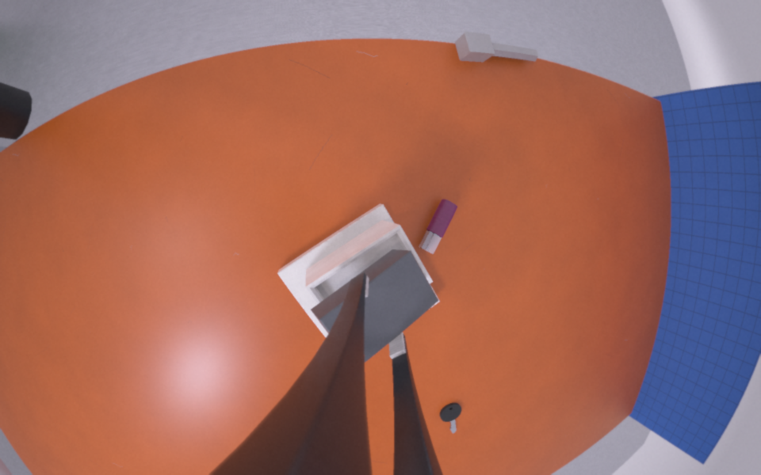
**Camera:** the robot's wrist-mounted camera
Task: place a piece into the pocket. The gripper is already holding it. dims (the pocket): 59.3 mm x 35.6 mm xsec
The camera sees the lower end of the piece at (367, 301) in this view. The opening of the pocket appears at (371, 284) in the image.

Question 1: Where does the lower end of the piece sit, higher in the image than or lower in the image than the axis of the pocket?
Lower
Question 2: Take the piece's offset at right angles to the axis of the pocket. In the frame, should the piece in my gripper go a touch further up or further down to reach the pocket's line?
up
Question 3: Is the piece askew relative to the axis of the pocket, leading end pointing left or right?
Left
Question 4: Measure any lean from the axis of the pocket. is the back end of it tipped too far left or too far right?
right
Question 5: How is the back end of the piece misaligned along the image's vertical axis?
Tilted up
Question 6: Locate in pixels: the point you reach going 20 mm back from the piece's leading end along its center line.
(382, 309)
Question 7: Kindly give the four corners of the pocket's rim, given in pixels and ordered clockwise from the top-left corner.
(314, 288), (398, 233), (425, 280), (347, 333)
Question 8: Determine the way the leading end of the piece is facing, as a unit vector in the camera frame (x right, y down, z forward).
[-0.41, -0.01, 0.91]
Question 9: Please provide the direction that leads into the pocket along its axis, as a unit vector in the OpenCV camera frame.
[-0.23, -0.14, 0.96]
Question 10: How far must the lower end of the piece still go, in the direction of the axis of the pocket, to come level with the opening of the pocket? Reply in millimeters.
13.7 mm
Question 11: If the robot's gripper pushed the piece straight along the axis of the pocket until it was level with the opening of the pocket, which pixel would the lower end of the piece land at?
(363, 294)
